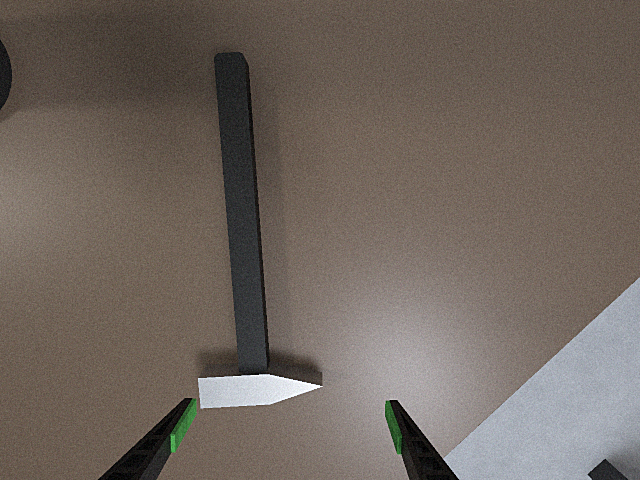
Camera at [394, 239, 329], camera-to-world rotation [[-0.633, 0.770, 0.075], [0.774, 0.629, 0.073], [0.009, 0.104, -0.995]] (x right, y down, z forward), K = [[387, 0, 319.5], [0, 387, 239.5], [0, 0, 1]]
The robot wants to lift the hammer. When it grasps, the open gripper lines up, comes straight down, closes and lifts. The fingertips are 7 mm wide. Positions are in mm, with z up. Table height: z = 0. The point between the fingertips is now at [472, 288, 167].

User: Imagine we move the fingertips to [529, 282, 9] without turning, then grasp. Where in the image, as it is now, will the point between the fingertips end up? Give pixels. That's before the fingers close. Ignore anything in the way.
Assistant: [255, 353]

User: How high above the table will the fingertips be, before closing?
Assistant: 9 mm

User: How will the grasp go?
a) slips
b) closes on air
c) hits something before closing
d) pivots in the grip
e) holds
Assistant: e

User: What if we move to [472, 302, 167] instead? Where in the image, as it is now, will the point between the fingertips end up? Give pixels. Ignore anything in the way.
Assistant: [316, 425]

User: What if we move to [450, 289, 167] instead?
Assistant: [324, 372]

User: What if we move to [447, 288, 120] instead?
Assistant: [324, 328]

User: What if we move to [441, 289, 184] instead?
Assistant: [341, 372]

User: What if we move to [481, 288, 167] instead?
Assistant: [278, 421]

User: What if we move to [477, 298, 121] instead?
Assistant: [304, 380]

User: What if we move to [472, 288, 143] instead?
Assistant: [294, 381]

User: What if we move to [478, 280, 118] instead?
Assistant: [279, 361]
